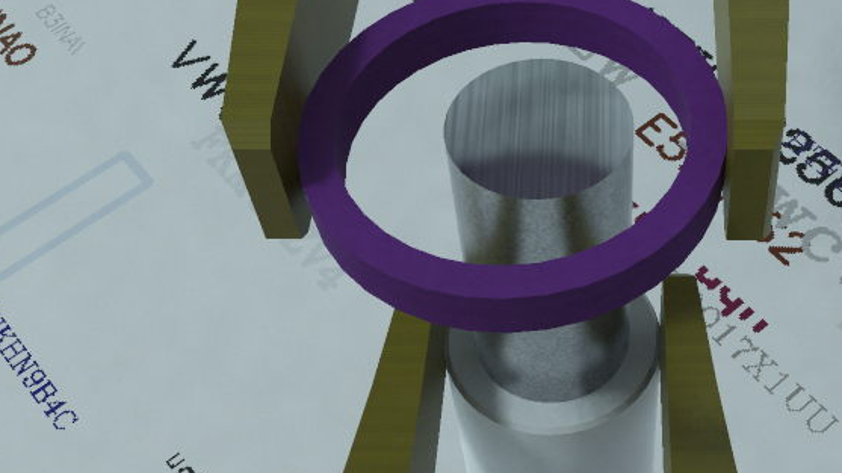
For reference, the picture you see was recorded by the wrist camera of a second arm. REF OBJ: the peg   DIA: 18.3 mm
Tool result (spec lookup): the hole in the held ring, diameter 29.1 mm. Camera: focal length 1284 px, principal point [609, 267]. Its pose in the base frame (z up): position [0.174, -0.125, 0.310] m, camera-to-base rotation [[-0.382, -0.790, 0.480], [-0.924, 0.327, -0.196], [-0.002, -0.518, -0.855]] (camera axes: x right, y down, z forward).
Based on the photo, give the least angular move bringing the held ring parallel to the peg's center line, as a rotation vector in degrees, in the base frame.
[1, -1, 0]

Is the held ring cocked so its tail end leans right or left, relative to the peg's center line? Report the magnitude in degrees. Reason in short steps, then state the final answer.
Leading end at [517, 162]
10 mm back along its center line: [507, 77]
If it were straight, that would be at [510, 78]
The difference has a component of 2.5 px left
At about 12.78 px/mm, that's 2.5 / 12.78 = 0.2 mm
Its tail end leans asin(0.2 / 10) = 1° that way, so its leading end points right
Answer: Left, 1°

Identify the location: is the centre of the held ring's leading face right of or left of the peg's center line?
Left

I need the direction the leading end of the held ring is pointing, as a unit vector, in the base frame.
[-0.09, 0.02, -1.00]

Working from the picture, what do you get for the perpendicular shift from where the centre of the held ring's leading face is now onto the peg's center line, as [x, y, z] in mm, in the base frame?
[10.9, -5.6, -1.1]

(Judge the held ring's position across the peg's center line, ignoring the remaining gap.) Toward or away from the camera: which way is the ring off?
Toward the camera

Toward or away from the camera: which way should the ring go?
Away from the camera
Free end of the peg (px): [538, 126]
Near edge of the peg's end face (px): [545, 199]
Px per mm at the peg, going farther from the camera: 7.7
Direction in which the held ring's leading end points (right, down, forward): [0.02, 0.60, 0.80]
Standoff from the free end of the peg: 8.8 mm
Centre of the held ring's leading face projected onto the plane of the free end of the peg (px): [522, 226]
